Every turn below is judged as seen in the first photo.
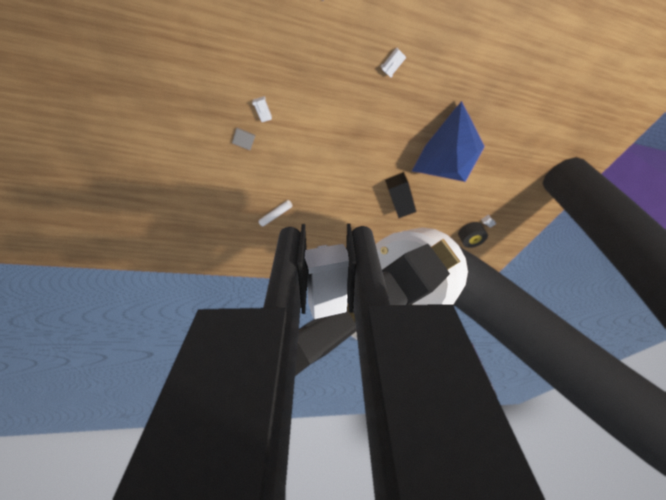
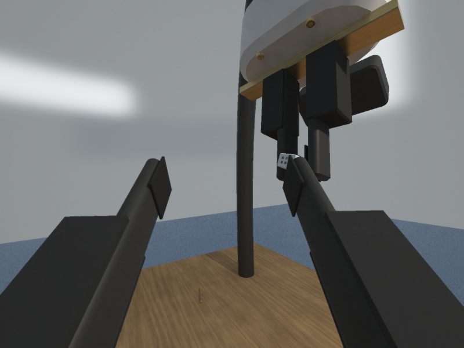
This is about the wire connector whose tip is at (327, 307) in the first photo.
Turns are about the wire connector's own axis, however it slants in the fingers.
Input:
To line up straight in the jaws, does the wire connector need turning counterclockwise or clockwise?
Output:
clockwise
